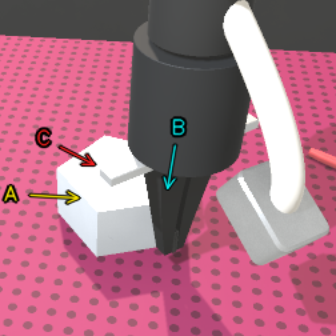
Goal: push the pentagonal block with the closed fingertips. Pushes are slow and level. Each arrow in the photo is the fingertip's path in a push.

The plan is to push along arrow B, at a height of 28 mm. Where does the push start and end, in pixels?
From [175, 145] to [167, 188]

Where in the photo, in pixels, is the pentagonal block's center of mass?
[120, 194]

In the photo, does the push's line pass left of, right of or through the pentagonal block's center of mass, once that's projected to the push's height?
Right of it

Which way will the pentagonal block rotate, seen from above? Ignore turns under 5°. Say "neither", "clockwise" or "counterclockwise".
clockwise
